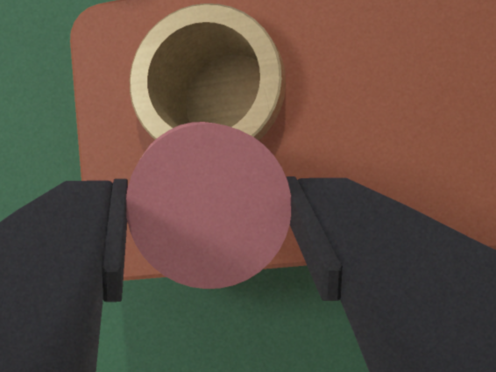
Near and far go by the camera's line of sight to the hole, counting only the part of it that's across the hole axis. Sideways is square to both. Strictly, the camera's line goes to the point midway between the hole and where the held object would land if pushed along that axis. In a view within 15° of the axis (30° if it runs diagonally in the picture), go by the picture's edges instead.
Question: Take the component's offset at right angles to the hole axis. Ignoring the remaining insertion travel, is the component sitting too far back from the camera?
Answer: No.

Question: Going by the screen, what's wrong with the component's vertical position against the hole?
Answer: It's low

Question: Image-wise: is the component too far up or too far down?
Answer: Too far down

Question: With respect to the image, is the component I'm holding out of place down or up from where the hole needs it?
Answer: down

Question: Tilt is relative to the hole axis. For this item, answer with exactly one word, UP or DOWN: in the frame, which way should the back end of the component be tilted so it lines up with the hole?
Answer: UP

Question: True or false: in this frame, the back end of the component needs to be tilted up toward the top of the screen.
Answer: True

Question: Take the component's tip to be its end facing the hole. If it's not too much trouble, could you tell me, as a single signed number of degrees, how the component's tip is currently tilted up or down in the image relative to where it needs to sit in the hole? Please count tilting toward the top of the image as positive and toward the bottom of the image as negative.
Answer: +2°

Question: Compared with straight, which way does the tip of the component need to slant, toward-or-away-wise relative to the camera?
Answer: Toward the camera

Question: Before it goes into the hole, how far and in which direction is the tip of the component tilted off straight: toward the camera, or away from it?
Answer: 21° away from the camera
